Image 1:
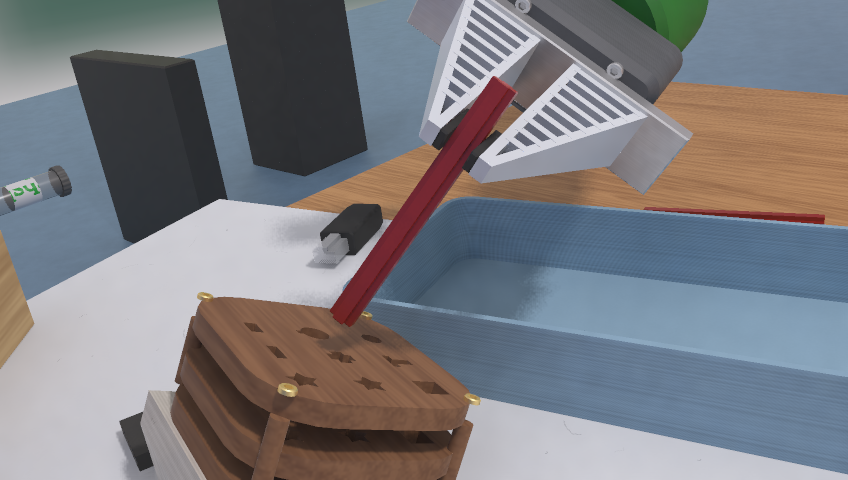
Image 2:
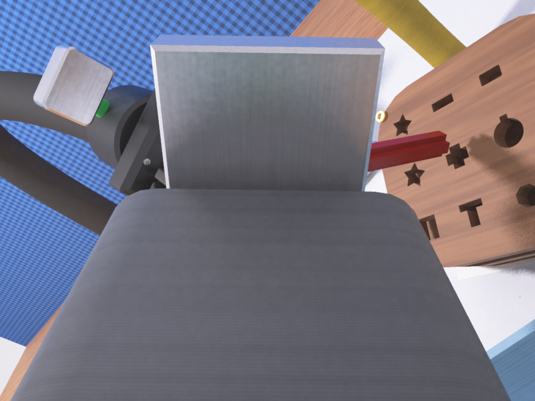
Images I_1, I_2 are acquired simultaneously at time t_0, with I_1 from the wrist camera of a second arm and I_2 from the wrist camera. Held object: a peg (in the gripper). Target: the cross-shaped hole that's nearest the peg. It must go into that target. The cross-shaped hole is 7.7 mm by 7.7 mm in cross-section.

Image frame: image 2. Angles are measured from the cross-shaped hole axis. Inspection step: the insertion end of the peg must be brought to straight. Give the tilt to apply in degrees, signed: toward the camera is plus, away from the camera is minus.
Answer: -8°
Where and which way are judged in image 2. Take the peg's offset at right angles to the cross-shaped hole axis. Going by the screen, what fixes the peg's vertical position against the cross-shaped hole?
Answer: Bring it lower
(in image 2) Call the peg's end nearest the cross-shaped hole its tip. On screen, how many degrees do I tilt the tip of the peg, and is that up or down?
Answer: 18°, down
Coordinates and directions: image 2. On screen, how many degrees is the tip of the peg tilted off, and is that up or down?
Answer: 18°, up
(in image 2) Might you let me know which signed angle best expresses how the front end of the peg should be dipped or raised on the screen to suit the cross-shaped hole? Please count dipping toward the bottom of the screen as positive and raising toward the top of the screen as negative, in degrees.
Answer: +18°
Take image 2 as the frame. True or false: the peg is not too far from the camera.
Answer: True
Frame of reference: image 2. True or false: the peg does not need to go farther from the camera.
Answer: False
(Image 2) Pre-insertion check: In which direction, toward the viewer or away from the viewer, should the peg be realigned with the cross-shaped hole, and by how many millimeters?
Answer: Away from the viewer, 0.7 mm
